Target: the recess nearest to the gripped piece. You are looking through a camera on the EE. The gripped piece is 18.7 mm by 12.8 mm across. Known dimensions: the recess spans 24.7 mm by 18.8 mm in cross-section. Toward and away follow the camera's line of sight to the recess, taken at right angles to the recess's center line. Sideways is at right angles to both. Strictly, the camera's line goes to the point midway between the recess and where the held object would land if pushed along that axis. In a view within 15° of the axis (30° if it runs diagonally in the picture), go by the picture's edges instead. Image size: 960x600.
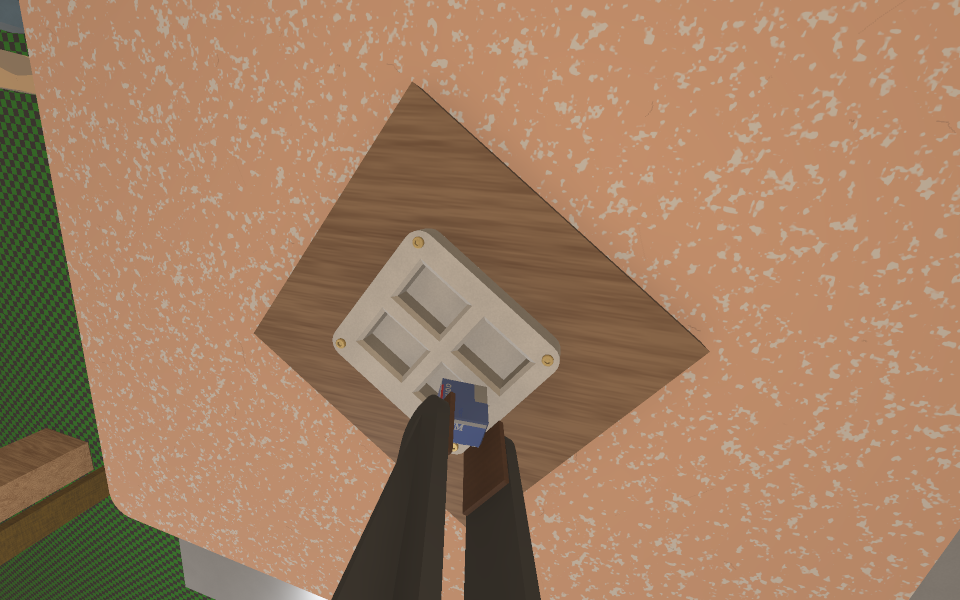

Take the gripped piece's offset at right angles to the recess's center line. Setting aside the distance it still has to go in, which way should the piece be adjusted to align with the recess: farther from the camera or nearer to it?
Farther
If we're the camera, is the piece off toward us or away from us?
toward us
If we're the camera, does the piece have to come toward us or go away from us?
away from us
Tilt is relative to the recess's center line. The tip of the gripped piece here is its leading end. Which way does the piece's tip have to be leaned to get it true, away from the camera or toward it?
Away
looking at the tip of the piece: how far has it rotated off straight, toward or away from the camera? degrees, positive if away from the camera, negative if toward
-4°
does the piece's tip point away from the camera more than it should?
no
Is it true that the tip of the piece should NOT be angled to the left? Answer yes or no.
yes
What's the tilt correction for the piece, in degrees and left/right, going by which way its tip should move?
18° right
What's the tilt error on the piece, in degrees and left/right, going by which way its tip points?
18° left
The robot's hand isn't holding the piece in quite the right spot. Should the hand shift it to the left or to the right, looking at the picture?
It should shift it to the left.
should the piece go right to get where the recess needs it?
no
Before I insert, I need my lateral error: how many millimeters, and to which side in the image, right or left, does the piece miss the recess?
2.8 mm, right
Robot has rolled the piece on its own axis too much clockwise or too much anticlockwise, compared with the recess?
anticlockwise
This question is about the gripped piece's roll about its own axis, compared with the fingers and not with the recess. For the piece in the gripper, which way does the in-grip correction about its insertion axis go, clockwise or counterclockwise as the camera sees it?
clockwise
